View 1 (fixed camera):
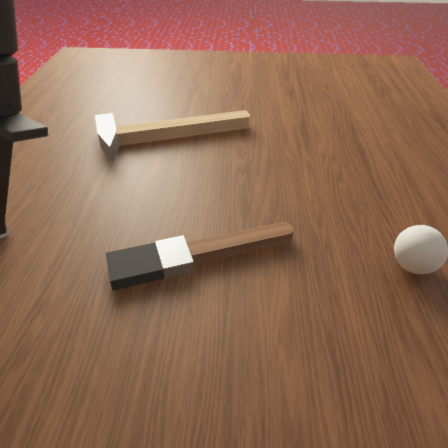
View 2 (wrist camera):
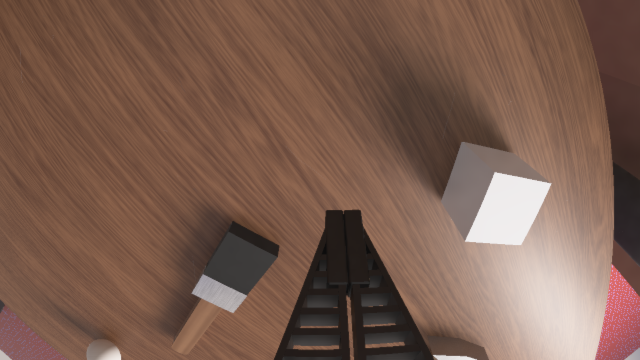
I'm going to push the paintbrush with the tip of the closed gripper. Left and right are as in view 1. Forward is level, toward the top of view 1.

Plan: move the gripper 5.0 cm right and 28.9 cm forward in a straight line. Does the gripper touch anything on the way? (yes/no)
no
